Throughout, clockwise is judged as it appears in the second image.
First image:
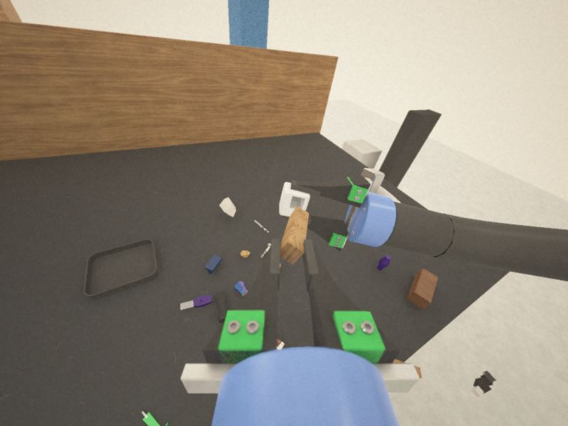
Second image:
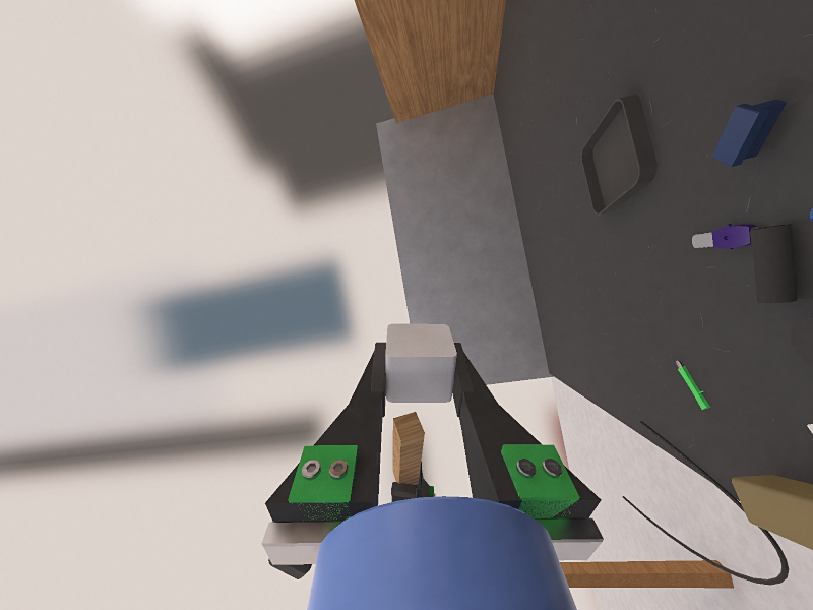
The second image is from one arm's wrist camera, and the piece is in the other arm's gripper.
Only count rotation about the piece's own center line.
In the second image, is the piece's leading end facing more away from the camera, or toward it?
Toward
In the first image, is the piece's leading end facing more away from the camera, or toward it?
Away
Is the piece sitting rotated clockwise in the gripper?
No
